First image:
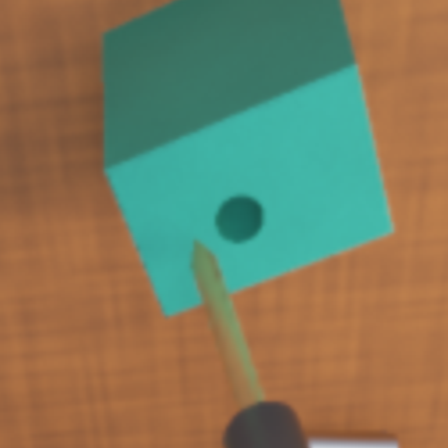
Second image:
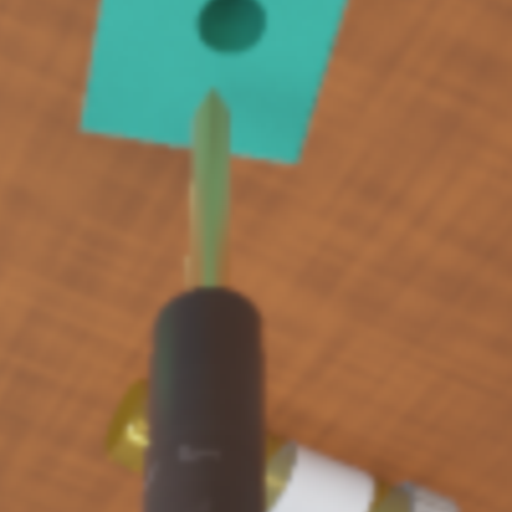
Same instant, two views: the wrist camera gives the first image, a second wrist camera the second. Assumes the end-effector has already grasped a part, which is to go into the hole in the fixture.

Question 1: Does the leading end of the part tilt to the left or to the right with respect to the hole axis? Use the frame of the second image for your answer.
Left

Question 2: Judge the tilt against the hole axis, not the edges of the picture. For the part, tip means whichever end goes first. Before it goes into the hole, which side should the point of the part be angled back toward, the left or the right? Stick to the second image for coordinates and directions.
It should be angled back toward the right.

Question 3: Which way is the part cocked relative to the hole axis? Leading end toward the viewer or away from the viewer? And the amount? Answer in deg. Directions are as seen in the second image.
Away, 7°

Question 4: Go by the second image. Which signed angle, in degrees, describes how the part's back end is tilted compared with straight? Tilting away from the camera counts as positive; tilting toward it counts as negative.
-7°

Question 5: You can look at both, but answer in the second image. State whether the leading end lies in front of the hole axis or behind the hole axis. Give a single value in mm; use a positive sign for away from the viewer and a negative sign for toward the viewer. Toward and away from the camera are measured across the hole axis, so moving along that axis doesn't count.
5.6

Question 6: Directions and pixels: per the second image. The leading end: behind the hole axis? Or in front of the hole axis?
Behind
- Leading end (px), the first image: (196, 240)
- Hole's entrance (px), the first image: (239, 219)
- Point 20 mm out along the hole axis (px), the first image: (251, 317)
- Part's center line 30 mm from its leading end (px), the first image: (248, 396)
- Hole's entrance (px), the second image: (231, 23)
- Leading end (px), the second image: (212, 90)
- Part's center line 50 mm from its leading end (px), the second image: (204, 447)
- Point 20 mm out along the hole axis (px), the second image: (207, 172)
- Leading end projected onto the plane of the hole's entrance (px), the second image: (214, 80)
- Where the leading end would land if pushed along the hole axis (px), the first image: (195, 234)
